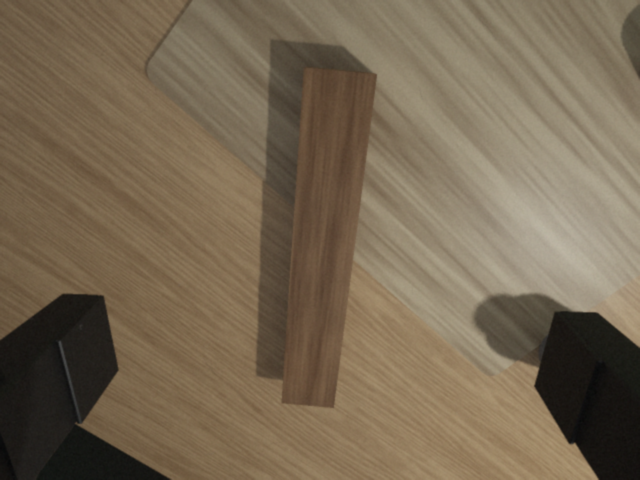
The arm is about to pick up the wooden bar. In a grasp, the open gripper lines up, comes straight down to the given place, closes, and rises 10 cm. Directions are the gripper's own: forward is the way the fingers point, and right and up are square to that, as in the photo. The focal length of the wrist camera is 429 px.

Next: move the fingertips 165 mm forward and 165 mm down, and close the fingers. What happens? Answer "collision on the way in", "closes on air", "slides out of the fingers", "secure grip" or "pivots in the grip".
secure grip
